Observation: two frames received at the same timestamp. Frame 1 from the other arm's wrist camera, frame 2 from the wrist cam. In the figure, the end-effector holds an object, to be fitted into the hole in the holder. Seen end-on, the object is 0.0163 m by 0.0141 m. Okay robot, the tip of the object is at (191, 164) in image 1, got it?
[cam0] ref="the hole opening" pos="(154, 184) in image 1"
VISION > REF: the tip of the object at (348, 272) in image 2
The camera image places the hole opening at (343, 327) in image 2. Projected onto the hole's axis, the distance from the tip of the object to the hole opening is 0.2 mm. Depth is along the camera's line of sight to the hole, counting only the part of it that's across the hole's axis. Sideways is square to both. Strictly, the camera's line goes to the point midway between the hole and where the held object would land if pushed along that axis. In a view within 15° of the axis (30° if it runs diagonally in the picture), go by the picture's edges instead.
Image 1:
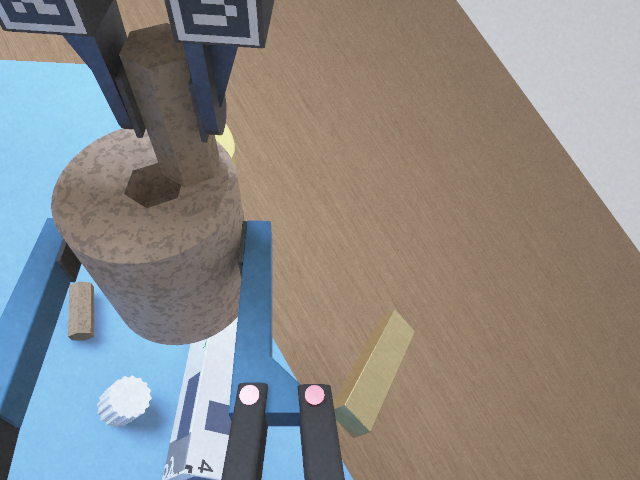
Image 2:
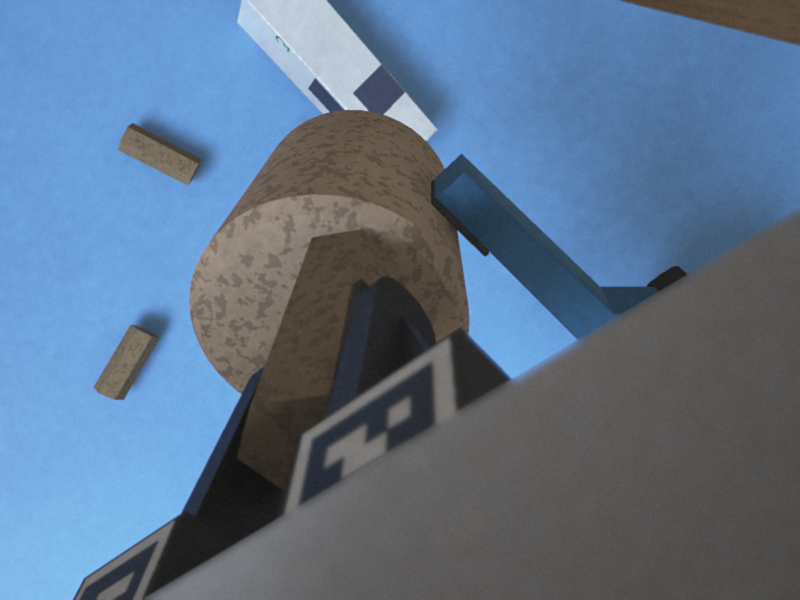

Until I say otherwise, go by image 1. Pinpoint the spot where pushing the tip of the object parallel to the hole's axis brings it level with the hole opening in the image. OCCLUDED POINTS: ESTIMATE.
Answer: (191, 165)

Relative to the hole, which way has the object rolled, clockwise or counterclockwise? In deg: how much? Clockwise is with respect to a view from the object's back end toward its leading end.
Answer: counterclockwise, 1°

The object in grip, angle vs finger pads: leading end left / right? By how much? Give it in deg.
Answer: 0°

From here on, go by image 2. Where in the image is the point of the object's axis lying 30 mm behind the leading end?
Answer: (320, 400)

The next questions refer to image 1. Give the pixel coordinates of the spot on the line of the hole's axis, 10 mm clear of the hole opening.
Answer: (144, 158)

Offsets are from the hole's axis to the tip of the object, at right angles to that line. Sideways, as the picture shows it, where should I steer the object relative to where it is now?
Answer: Further left

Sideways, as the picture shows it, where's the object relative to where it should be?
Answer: Too far right

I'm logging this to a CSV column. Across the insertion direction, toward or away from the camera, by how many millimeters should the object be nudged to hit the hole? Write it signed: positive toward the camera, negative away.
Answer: 3.1

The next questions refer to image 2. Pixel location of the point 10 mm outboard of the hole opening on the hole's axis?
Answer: (336, 364)

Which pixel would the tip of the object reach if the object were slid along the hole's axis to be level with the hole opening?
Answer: (348, 271)

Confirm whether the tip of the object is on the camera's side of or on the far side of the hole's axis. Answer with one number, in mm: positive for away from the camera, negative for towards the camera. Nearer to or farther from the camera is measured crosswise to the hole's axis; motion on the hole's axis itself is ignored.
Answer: -11.2
